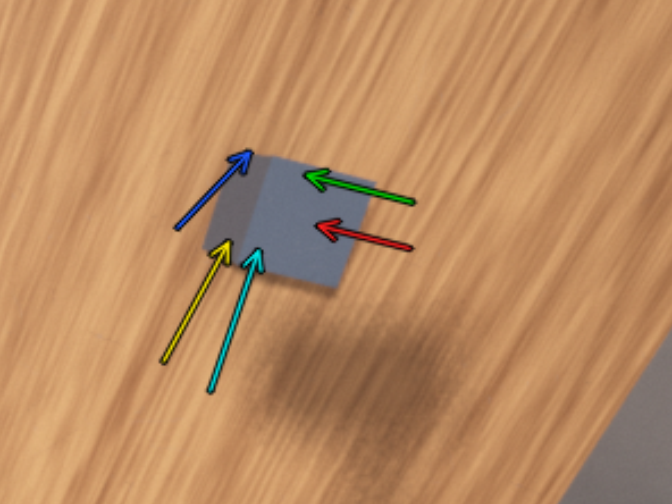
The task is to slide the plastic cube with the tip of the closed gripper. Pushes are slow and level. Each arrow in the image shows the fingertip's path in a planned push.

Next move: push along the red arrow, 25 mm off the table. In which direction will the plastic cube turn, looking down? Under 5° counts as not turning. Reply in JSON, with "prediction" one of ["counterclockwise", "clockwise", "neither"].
{"prediction": "neither"}
